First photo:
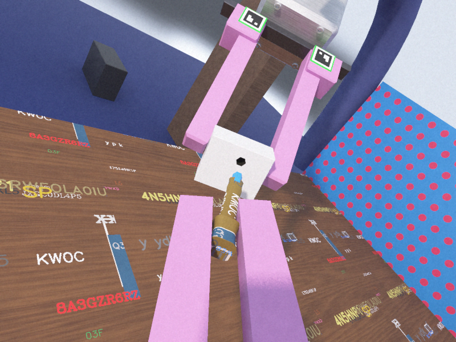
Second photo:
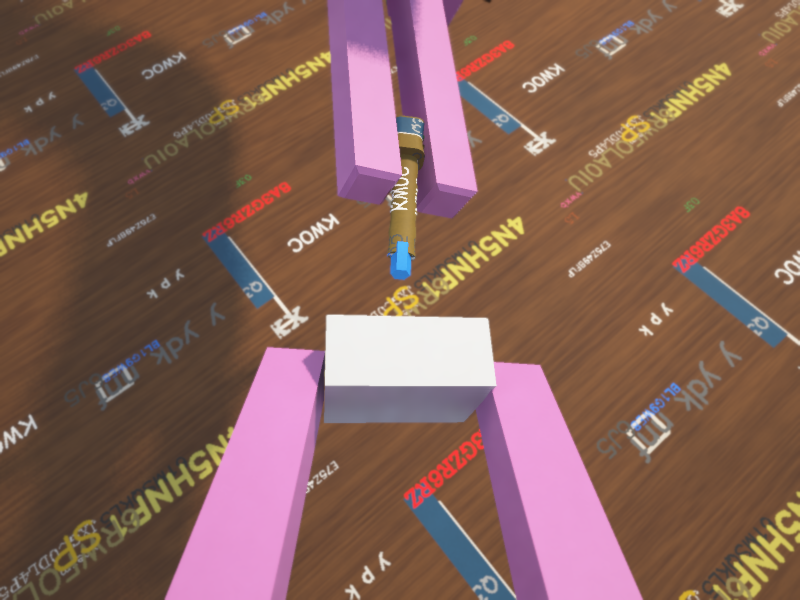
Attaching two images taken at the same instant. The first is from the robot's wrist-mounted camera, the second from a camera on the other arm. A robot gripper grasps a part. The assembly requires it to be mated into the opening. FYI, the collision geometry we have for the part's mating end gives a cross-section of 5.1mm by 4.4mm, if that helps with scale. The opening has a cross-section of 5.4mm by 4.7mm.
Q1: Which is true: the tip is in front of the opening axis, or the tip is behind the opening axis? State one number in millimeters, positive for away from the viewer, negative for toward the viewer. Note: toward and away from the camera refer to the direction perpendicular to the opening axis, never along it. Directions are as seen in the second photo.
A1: 1
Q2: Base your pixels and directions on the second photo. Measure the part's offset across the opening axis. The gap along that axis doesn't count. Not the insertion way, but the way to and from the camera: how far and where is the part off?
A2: 1 mm too far from the camera
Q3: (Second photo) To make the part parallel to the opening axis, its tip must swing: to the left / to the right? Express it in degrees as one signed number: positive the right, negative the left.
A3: 4
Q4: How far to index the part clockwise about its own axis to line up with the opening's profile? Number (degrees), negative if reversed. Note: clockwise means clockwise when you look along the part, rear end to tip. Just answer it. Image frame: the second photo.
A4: 0
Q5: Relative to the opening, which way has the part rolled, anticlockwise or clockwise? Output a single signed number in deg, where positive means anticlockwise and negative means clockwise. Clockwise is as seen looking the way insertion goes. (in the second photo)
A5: 0
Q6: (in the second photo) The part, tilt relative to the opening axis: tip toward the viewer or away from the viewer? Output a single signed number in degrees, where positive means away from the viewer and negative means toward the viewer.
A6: -4
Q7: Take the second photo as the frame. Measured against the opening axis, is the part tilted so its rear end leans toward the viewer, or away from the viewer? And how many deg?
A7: away, 4 degrees
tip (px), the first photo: (237, 175)
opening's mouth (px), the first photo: (240, 161)
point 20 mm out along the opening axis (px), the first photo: (240, 180)
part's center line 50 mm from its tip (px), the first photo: (220, 245)
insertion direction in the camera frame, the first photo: [0.04, -0.47, 0.88]
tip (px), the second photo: (400, 274)
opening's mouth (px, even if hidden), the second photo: (397, 331)
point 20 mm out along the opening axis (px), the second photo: (394, 257)
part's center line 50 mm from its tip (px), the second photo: (407, 133)
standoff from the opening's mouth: 16 mm
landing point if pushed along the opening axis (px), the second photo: (403, 332)
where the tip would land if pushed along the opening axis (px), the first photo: (238, 161)
